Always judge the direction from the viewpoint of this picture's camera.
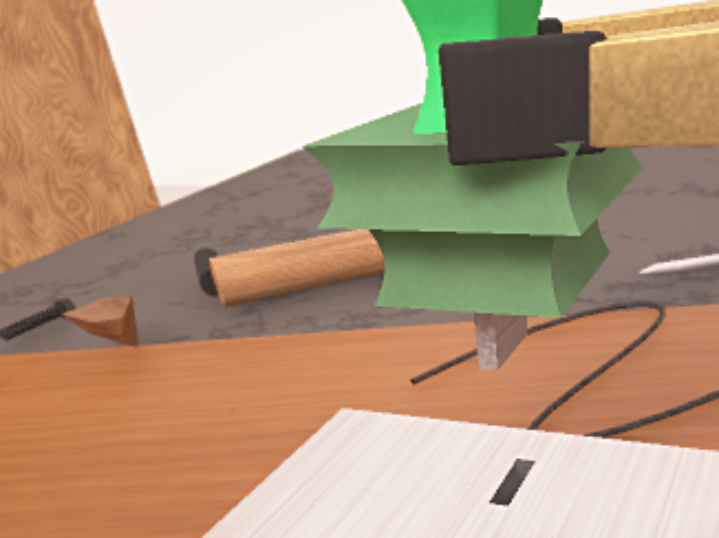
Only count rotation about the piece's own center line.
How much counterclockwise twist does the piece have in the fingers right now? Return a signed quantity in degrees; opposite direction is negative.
-23
